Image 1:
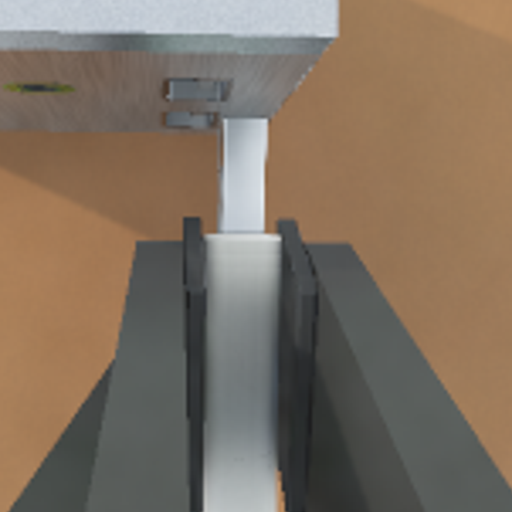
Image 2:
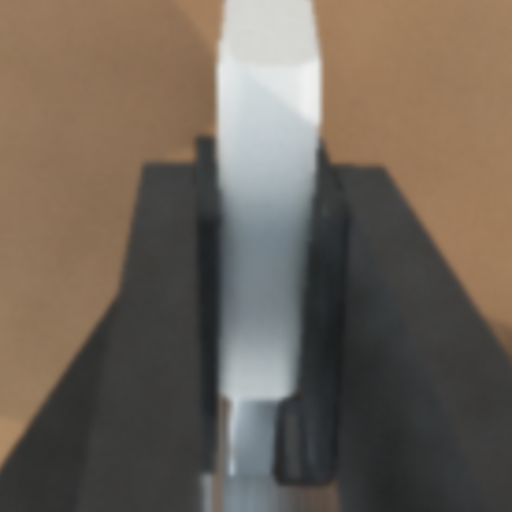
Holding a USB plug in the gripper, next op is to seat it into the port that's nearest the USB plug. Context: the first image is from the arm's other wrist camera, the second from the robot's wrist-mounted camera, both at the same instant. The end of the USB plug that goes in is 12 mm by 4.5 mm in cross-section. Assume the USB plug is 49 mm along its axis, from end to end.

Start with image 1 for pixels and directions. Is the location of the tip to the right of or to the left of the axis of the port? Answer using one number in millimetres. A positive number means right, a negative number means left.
5.6
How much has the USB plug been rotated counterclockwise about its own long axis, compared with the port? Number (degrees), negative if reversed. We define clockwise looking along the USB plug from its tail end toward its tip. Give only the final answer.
1
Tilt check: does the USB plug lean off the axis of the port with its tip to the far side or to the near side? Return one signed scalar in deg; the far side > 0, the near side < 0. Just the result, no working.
0
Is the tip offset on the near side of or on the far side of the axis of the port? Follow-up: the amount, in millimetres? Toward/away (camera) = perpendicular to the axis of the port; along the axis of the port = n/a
Far side, 0.6 mm
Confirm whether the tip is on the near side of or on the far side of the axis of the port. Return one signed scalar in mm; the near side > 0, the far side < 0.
-0.6
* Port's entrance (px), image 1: [189, 119]
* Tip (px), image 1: [241, 122]
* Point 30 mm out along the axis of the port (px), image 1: [188, 398]
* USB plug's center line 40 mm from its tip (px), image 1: [236, 489]
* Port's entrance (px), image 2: [301, 440]
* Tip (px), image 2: [249, 436]
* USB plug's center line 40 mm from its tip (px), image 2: [266, 114]
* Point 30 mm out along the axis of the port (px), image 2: [320, 212]
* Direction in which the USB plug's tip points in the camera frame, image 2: [-0.03, 0.75, 0.66]
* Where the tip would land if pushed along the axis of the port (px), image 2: [249, 437]
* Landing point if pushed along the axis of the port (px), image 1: [241, 120]
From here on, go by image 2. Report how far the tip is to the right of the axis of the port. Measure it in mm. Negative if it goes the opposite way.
-5.6
